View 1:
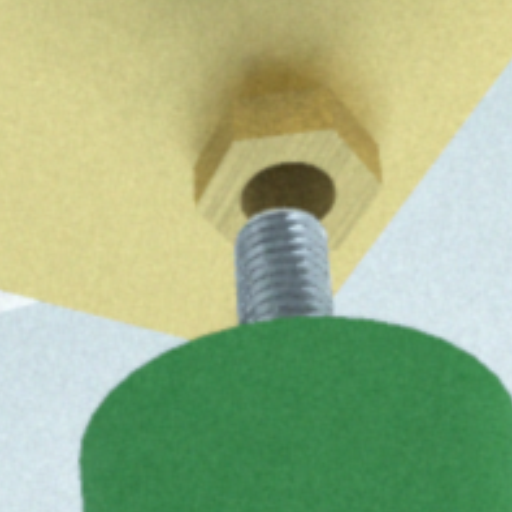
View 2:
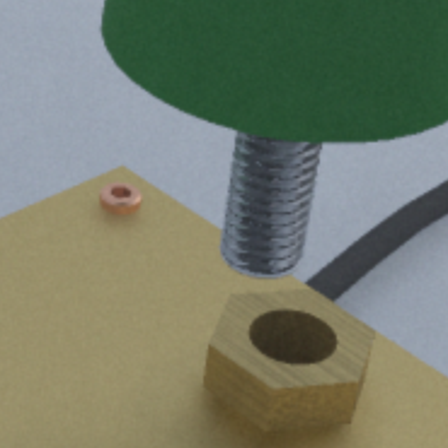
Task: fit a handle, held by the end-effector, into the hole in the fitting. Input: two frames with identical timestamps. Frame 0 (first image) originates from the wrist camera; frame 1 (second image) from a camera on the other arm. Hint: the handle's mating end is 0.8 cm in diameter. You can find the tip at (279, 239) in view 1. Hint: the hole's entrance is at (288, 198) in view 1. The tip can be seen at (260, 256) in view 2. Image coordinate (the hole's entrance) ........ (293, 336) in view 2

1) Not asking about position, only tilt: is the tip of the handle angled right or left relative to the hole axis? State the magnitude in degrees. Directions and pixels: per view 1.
0.0°
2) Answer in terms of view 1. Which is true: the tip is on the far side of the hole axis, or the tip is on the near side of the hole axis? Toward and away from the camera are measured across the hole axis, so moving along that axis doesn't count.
Near side
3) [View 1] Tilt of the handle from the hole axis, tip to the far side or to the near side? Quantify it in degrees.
0.0°
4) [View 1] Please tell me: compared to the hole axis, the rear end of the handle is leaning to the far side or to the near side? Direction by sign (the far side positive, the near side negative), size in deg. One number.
0.0
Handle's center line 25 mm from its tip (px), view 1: (297, 483)
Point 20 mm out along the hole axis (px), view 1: (301, 371)
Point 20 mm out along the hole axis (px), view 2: (323, 163)
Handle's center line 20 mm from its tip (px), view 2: (289, 71)
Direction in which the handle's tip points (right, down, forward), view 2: [-0.10, 0.80, 0.59]
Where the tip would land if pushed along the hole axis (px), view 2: (248, 332)
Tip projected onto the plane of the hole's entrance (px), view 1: (274, 164)
